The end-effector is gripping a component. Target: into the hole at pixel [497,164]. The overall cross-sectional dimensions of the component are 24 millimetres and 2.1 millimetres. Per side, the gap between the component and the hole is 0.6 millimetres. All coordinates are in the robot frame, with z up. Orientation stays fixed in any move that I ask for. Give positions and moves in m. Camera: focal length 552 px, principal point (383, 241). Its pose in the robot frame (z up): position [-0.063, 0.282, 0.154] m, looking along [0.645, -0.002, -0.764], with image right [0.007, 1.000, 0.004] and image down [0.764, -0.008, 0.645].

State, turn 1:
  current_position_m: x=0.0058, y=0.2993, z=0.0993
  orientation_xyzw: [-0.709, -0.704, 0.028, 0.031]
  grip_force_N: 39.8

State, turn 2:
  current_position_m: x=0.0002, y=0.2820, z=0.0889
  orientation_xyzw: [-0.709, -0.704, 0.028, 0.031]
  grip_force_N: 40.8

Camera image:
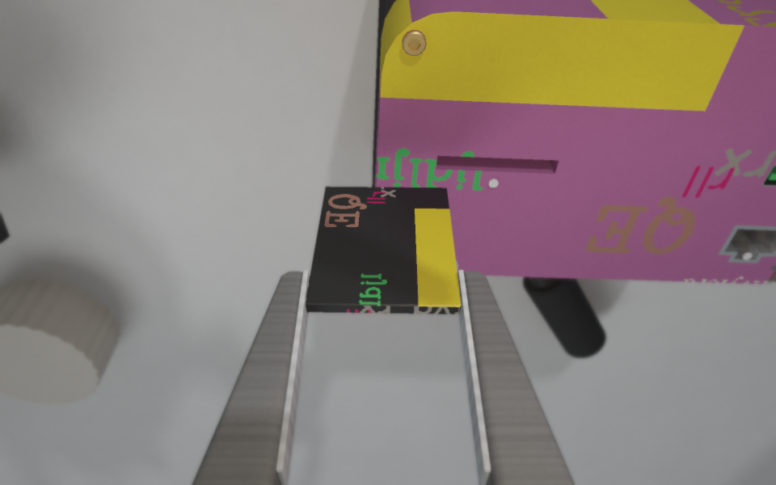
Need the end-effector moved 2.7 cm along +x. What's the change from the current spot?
x=0.0270, y=0.0000, z=0.0000

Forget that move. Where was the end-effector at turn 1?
x=0.0058, y=0.2993, z=0.0993

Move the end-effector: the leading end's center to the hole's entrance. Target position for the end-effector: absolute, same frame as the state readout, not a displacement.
x=-0.0011, y=0.3051, z=0.0817
